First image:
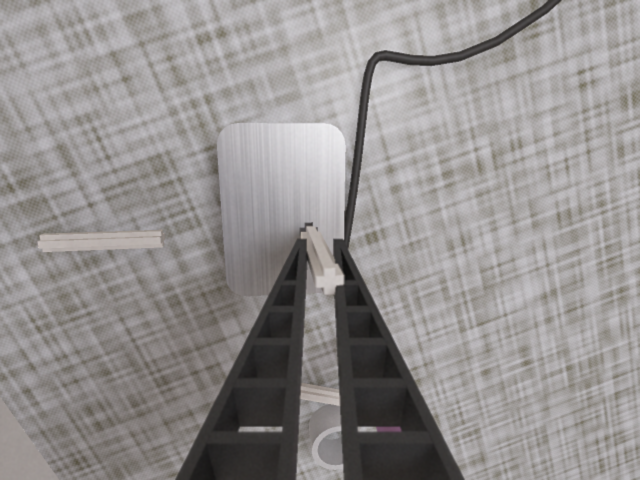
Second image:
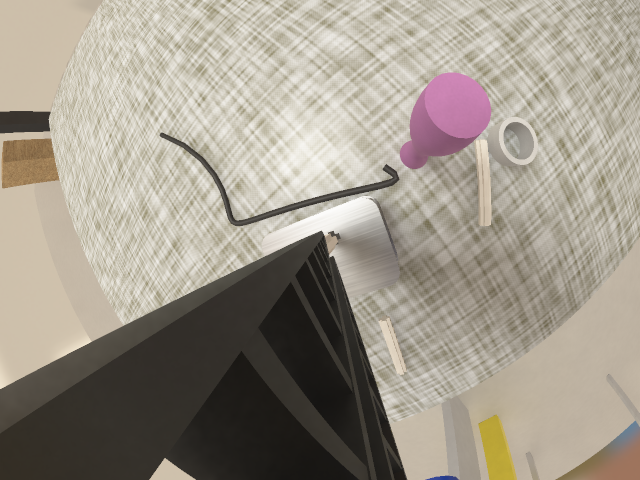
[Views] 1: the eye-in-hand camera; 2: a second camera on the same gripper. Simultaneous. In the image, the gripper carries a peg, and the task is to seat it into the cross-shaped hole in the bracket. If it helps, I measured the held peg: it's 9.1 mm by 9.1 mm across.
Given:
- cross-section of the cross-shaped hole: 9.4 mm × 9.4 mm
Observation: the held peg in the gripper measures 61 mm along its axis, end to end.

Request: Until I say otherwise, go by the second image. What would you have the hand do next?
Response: It's lined up and straight, so guide it straight in.
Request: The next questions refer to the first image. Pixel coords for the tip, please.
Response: (310, 235)
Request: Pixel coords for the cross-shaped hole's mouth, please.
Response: (308, 231)
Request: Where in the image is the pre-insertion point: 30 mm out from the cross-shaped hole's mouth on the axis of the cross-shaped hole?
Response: (315, 247)
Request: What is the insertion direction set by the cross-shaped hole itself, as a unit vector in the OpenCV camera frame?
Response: [-0.12, -0.26, 0.96]
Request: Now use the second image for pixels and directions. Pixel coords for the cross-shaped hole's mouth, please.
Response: (333, 238)
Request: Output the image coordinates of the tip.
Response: (330, 241)
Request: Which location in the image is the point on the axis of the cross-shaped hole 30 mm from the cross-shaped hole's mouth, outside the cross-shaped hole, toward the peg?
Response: (321, 250)
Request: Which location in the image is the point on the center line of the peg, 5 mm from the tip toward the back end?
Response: (328, 243)
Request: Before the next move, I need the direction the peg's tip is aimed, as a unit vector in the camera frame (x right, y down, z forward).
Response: [0.26, -0.22, 0.94]
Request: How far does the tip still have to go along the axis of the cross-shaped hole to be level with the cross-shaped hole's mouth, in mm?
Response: 9 mm
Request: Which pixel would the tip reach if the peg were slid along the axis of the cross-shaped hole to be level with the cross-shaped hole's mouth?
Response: (333, 238)
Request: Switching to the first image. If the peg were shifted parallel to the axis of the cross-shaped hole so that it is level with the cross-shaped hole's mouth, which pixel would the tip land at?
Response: (308, 231)
